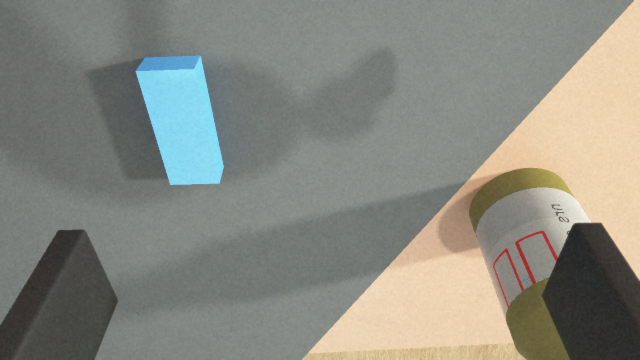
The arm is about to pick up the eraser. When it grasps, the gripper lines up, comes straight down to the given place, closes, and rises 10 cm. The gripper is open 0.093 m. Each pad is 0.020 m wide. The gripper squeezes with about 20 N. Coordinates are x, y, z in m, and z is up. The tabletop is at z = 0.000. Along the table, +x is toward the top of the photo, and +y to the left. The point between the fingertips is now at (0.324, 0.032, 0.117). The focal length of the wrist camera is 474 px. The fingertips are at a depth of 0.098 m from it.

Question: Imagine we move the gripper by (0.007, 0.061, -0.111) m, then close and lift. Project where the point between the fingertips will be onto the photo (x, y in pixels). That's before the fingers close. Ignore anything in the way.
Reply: (163, 26)

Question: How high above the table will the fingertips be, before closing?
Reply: 0.006 m

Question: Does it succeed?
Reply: No.
